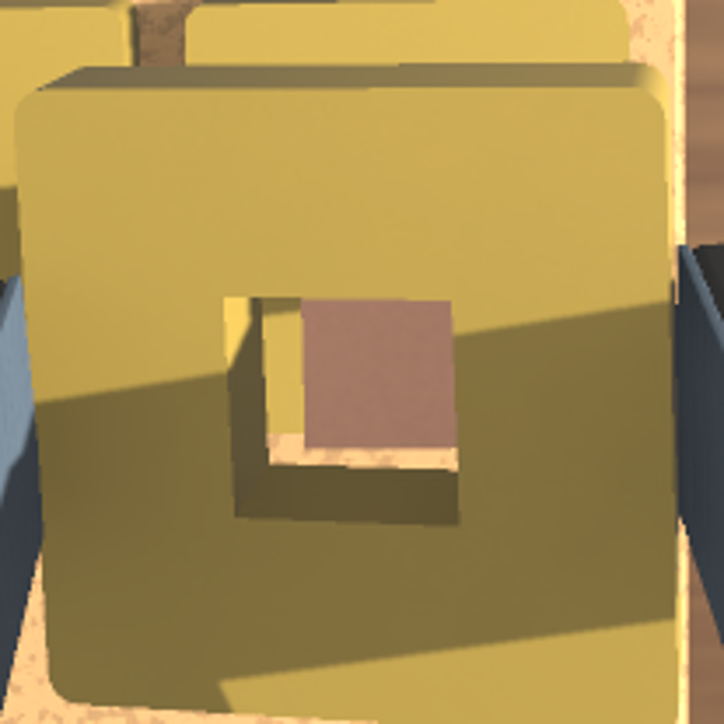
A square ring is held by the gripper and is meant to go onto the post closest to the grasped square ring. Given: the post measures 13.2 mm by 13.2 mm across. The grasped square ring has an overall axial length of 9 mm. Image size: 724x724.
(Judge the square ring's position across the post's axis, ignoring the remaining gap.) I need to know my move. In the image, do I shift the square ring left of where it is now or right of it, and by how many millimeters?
Right of it, 2 mm
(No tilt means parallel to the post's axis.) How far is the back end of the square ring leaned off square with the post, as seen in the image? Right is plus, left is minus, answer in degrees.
-8.3°
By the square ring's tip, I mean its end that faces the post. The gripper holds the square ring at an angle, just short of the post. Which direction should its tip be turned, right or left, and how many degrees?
Left, 8.3 degrees
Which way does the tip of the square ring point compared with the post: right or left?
Right
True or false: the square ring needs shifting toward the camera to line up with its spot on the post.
False
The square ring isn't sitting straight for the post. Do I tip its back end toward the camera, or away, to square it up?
Toward
